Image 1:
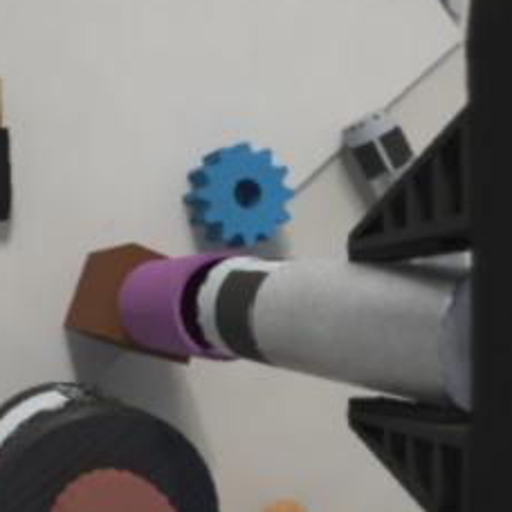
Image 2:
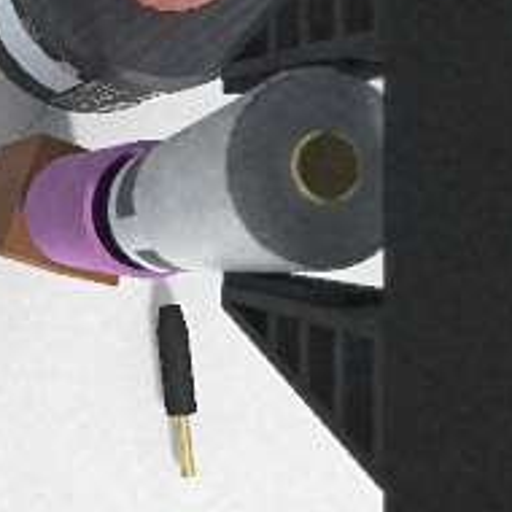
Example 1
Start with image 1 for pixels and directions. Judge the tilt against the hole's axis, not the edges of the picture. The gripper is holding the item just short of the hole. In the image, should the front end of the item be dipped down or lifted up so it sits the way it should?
down
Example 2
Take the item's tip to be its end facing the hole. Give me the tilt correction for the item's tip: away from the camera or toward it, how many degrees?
Away from the camera, 7°
